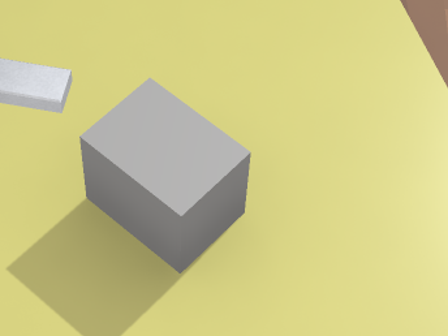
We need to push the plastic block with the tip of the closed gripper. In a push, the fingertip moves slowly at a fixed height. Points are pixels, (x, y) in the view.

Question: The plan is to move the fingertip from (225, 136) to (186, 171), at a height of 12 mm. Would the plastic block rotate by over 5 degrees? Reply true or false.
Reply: false
